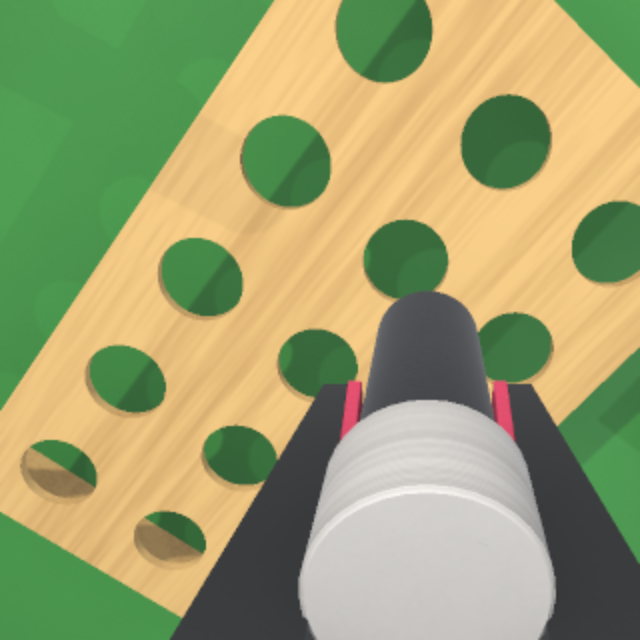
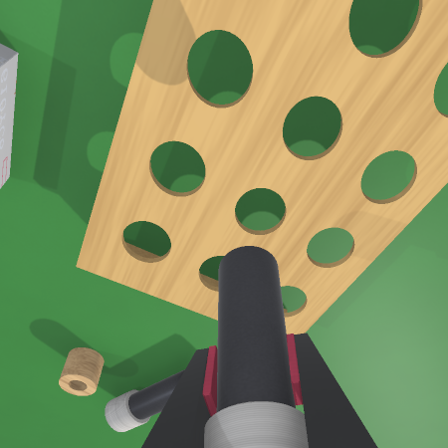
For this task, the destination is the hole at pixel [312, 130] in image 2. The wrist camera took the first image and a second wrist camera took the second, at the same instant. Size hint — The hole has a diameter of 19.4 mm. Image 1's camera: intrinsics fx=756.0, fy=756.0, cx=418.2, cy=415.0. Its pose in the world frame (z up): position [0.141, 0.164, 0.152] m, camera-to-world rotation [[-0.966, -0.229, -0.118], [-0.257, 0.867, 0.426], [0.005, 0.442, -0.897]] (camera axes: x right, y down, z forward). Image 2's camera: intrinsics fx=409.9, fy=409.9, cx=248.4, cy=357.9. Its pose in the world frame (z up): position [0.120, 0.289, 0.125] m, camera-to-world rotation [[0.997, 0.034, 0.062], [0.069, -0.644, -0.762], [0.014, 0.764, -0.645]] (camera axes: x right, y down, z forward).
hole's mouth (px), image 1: (317, 367)
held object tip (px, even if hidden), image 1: (427, 337)
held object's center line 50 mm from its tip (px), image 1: (427, 466)
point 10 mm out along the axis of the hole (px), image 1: (312, 383)
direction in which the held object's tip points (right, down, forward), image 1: [0.01, -0.41, 0.91]
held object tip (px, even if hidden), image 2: (248, 267)
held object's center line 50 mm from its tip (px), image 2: (255, 403)
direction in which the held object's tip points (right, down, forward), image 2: [-0.04, -0.78, 0.62]
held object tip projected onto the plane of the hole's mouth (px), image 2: (246, 204)
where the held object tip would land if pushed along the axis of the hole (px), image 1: (425, 280)
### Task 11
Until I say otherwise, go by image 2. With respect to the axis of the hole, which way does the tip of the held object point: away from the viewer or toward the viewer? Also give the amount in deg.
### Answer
toward, 2 deg
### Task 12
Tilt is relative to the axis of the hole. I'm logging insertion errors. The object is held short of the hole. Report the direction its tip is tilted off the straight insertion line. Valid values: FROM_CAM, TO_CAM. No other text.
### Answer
TO_CAM
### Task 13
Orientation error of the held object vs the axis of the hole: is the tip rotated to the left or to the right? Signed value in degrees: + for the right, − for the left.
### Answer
-1
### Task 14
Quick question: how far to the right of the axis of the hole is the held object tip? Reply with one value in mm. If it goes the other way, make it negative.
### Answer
-25.4
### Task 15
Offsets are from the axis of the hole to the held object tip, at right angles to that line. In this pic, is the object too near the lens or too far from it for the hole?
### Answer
Too far
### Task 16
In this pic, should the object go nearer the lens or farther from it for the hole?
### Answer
Nearer
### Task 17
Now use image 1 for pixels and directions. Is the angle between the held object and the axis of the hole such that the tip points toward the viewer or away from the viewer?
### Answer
away
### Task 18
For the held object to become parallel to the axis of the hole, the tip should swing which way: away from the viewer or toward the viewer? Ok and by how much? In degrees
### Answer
toward, 2 deg
